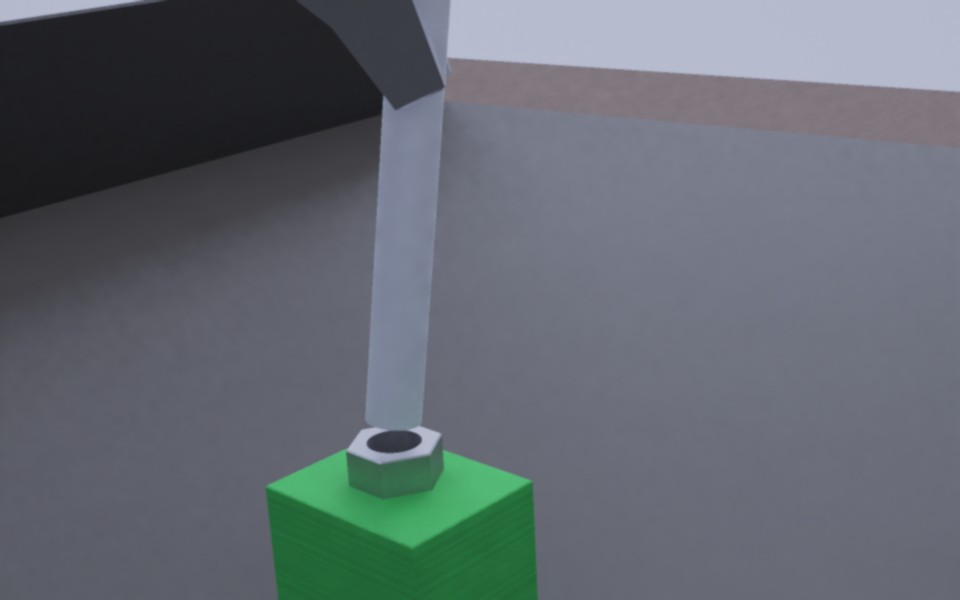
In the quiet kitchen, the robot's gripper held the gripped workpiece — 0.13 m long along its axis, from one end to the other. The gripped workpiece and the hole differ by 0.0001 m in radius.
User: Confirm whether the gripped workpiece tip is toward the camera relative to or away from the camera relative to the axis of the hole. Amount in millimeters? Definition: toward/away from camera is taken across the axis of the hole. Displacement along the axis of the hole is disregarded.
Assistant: 5 mm toward

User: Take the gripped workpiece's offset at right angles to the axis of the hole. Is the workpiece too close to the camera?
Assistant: Yes.

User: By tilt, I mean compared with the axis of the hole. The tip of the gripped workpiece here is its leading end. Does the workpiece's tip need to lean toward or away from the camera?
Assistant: It needs to lean away from the camera.

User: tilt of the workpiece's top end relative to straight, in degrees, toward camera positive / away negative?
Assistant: -2°

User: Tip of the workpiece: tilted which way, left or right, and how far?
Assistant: 8° to the left
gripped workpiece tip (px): [393, 420]
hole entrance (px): [394, 441]
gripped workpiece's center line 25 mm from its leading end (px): [399, 328]
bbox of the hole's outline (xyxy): [366, 429, 422, 453]
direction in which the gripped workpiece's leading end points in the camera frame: [-0.08, 0.96, 0.28]
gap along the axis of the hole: 8 mm
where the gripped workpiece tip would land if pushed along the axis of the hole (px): [395, 448]
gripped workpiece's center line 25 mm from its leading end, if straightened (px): [386, 329]
